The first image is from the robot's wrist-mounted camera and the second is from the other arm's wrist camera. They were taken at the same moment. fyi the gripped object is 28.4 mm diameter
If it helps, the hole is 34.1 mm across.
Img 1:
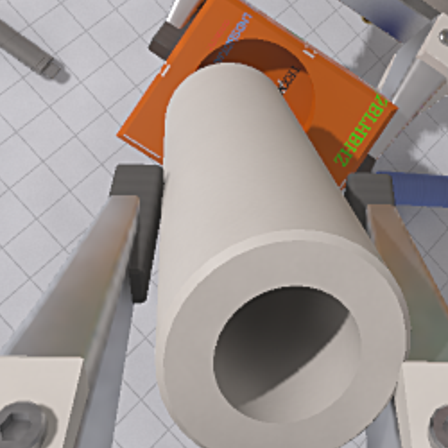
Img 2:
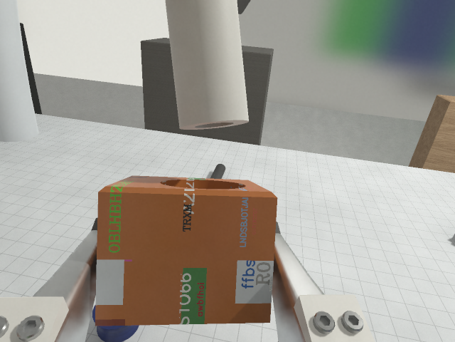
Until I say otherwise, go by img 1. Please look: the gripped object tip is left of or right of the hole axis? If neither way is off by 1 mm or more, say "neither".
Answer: Left
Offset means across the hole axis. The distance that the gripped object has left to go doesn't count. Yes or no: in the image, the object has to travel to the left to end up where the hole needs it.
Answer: No
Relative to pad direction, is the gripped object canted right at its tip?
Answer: No
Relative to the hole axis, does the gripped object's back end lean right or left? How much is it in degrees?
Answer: Right, 7 degrees
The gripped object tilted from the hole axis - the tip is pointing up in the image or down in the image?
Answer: Up
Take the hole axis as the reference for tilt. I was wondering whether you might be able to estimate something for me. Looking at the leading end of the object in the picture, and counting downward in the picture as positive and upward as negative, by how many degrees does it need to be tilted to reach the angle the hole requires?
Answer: +6°
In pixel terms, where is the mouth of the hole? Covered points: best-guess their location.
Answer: (251, 102)
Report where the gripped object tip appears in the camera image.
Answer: (227, 122)
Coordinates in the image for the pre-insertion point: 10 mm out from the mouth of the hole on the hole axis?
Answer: (250, 108)
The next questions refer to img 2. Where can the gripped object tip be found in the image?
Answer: (214, 125)
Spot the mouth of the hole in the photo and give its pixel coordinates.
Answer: (203, 183)
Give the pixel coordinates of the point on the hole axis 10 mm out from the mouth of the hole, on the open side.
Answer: (204, 158)
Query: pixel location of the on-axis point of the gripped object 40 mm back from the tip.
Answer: (203, 25)
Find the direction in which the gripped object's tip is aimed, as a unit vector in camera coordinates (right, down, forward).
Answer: [0.10, 0.99, 0.06]
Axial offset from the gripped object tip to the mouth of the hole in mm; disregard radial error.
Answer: 24 mm
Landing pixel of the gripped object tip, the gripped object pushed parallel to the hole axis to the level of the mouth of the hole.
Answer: (211, 183)
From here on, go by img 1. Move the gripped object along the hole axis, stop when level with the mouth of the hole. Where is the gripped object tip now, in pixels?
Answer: (232, 107)
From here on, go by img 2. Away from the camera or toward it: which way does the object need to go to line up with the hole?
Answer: toward
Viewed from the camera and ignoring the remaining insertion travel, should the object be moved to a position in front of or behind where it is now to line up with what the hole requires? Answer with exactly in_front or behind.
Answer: in_front
